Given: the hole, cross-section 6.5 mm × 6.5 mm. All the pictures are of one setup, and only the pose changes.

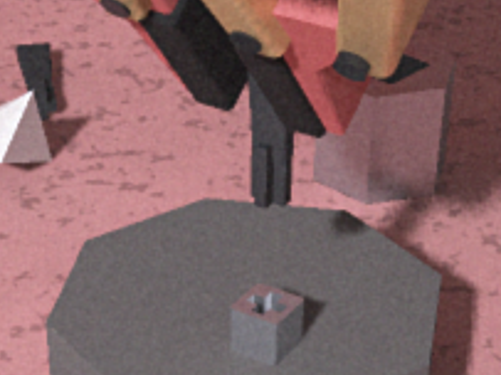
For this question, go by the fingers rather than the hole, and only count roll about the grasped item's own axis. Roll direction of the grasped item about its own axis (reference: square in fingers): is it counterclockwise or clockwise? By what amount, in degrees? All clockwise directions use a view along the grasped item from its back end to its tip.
0°

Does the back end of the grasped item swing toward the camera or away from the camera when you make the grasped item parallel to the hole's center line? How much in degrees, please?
0°

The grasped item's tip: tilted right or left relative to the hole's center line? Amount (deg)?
0°

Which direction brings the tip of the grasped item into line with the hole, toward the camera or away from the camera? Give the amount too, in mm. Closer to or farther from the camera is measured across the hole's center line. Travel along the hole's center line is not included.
0.0 mm

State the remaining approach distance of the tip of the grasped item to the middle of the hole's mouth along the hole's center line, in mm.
19.4 mm

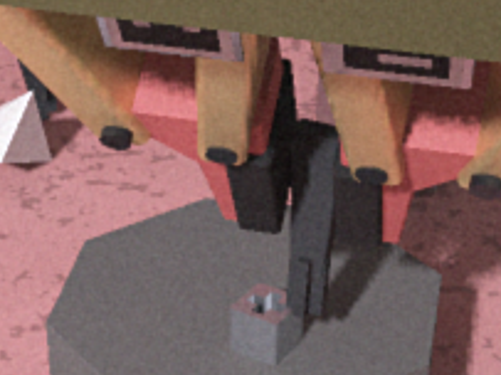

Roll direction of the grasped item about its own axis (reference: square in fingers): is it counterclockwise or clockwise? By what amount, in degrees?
13° clockwise

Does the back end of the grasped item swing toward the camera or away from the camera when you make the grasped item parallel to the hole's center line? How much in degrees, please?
2° toward

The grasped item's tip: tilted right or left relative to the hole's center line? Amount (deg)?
2° left

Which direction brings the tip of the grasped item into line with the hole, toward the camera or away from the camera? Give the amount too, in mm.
1.7 mm away

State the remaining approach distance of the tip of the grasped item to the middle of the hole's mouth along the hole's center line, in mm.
0.3 mm

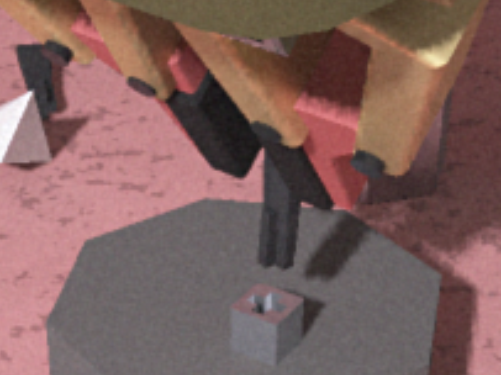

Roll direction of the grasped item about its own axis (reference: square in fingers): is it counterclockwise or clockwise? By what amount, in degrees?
20° clockwise

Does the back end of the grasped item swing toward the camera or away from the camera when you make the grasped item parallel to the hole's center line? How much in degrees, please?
2° away

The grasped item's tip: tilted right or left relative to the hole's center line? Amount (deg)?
3° left

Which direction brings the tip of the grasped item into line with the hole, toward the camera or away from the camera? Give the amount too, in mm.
1.6 mm toward

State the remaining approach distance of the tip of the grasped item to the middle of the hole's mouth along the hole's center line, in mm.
7.3 mm

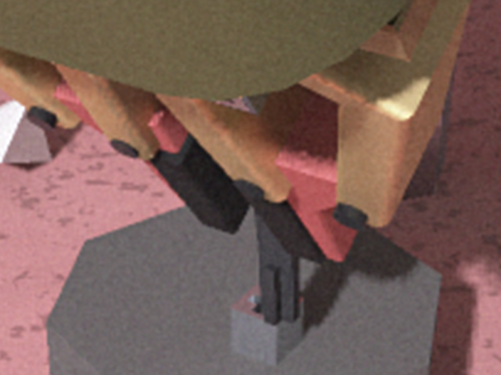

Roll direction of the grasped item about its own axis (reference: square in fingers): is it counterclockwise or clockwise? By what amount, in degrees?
0°

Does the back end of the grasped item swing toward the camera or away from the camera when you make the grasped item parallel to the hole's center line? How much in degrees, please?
1° toward

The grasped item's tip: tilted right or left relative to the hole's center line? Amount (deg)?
2° right

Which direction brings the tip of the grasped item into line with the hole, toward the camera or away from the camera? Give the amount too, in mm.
3.9 mm away

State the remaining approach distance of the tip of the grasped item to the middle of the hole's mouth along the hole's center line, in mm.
0.3 mm

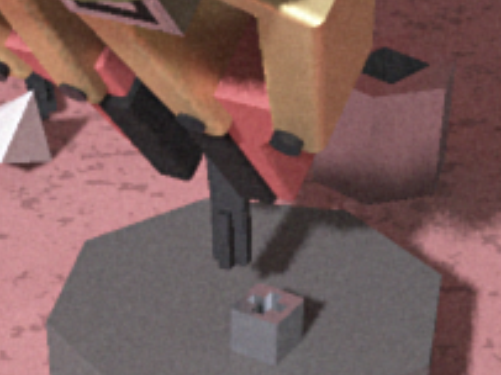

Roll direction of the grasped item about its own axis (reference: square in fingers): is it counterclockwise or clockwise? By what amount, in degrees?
7° counterclockwise

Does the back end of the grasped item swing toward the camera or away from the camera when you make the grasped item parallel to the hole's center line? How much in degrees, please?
1° toward

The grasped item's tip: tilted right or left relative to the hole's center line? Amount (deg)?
2° right

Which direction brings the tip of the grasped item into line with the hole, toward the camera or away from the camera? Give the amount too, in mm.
6.8 mm toward

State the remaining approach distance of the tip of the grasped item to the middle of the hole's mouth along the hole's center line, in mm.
3.8 mm

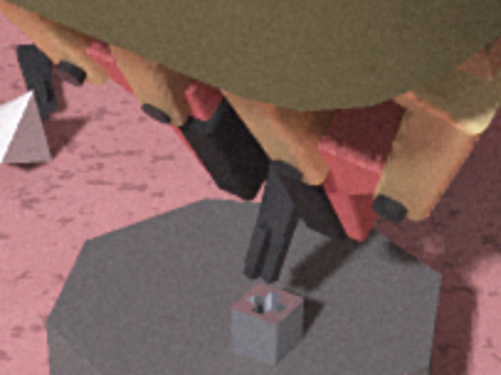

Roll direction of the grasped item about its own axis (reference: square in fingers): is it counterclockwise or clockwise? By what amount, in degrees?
16° clockwise

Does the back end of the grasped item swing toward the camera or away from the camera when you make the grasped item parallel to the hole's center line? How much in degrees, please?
8° away

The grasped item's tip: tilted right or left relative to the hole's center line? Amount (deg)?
13° left

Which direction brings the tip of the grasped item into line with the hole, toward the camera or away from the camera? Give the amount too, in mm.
0.3 mm toward

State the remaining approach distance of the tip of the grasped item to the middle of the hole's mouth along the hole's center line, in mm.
5.9 mm

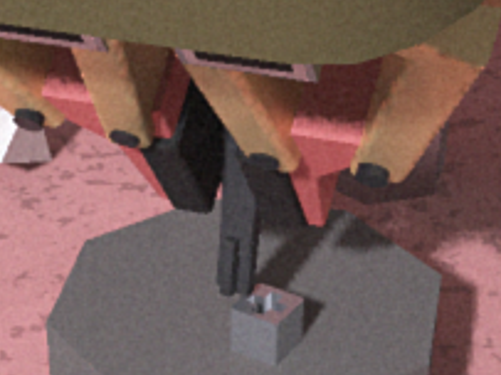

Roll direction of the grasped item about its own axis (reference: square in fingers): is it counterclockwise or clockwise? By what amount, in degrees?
14° clockwise

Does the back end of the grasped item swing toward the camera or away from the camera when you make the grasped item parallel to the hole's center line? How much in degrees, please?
2° toward

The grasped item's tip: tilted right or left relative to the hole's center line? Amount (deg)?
4° left

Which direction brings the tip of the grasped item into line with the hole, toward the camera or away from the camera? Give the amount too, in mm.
3.3 mm toward

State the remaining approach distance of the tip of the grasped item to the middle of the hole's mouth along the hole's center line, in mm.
0.6 mm

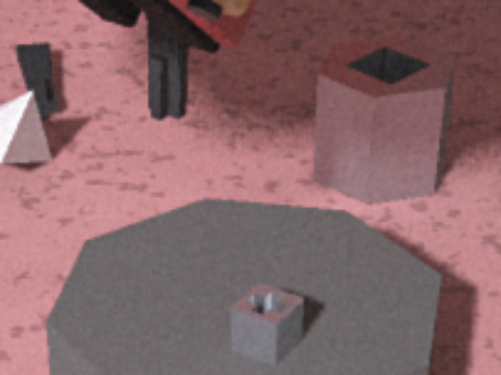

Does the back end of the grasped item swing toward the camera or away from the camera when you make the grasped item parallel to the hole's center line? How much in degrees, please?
1° away

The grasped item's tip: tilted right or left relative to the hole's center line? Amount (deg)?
2° left

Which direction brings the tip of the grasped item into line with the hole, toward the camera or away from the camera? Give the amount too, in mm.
12.5 mm toward

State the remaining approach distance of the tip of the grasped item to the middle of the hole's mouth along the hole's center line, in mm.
28.0 mm
